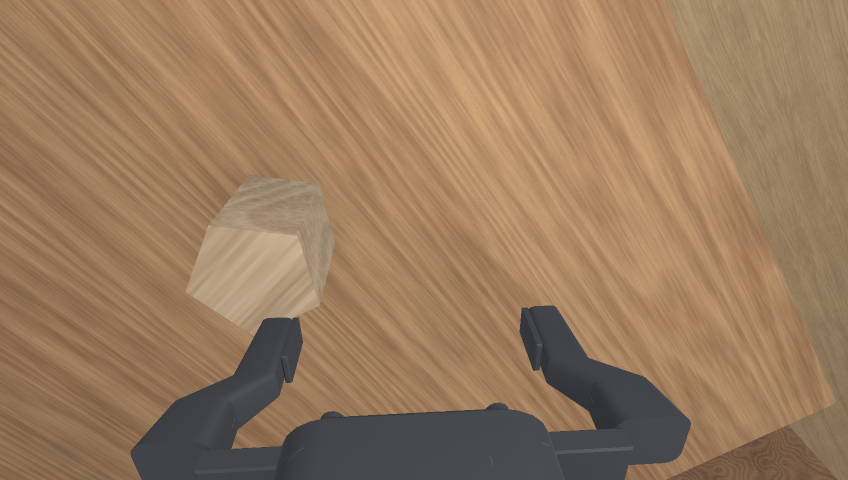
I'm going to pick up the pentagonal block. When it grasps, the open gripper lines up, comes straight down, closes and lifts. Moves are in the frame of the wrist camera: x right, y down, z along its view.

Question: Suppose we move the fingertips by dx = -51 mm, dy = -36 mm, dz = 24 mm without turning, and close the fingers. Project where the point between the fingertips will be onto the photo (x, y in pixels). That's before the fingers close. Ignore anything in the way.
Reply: (275, 217)

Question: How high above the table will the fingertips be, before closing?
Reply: 13 mm

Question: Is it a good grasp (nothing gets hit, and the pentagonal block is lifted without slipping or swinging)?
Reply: Yes.
